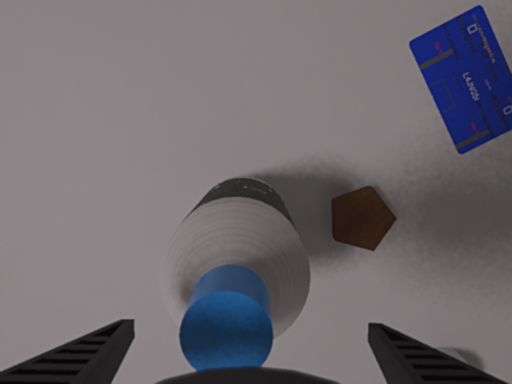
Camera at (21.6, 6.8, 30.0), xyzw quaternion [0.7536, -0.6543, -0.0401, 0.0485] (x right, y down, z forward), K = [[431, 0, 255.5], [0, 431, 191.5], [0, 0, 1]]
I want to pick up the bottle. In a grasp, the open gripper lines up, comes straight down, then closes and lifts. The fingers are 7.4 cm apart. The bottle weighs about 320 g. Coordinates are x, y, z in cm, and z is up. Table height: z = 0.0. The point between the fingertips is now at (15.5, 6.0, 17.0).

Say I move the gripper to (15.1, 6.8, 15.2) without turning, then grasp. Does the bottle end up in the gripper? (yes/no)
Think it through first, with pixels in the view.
Open fingertips: (126, 313) and (332, 317)
Their height above the table: 15.2 cm
Way in: clear.
The fingers overlap it by 2.7 cm from their tips.
Width at the pads: 2.7 cm
Once gripped, the pads press on it head-on.
Weight: about 320 g
Center of mass: (239, 246), 0.5 cm horizontally from the middle of where it's gripped
The pads can hold that.
Answer: yes

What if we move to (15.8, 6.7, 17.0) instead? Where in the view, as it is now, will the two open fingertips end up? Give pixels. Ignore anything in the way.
(112, 316) and (346, 319)

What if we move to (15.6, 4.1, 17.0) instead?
(196, 334) and (428, 338)

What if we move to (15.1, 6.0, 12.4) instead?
(163, 291) and (337, 293)

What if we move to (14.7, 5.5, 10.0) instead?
(183, 283) and (337, 285)
